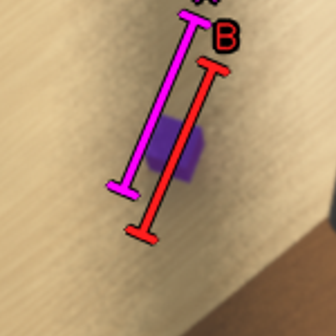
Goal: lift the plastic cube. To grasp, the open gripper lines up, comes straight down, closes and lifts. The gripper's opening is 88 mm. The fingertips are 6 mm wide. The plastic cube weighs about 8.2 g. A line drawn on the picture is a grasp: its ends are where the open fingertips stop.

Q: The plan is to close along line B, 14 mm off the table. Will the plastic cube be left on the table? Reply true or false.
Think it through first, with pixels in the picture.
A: Open fingertips: [141, 234] and [213, 66]
Way in: clear.
The fingers overlap it by 7 mm from their tips.
Width at the pads: 20 mm
Once gripped, the pads press on it head-on.
Weight: about 8.2 g
Center of mass: [174, 148], 2 mm horizontally from the middle of where it's gripped
The pads can hold that.
Answer: false
